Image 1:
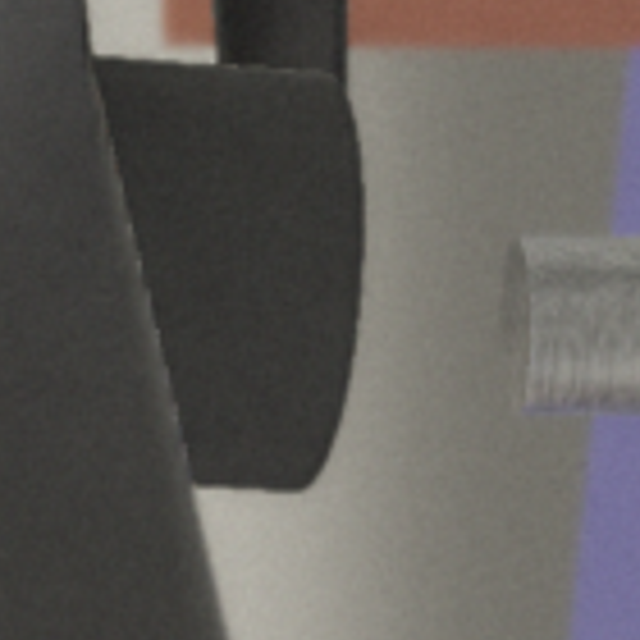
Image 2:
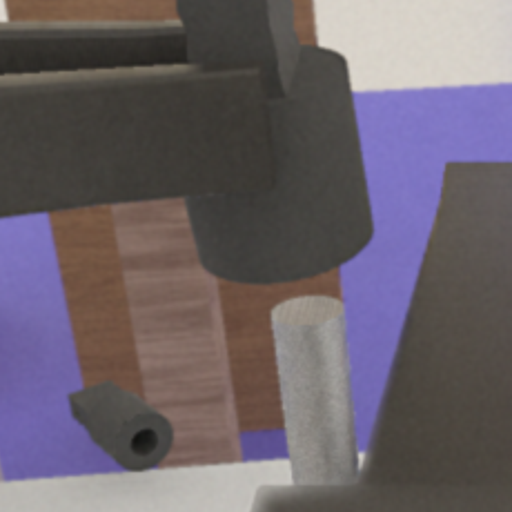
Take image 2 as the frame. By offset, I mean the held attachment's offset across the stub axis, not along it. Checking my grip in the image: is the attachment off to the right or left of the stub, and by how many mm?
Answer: Left, 1.5 mm

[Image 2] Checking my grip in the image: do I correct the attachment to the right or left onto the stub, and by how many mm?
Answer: Right, 1.5 mm

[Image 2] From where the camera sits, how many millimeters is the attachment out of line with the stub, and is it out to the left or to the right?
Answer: 1.5 mm, to the left

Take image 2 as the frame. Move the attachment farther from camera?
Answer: Yes

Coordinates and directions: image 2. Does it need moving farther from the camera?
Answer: Yes.

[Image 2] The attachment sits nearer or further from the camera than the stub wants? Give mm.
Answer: Nearer, 2.9 mm.

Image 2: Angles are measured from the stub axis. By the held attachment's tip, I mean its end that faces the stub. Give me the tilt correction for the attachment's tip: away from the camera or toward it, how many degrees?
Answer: Toward the camera, 6°

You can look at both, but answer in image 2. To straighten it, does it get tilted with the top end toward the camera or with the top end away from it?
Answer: Top away

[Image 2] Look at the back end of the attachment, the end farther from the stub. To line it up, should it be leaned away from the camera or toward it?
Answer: Away

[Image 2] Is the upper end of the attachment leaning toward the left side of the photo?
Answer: Yes

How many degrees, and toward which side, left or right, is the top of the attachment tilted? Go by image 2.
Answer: 4 degrees, left

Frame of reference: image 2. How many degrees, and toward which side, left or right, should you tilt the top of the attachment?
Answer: 4 degrees, right
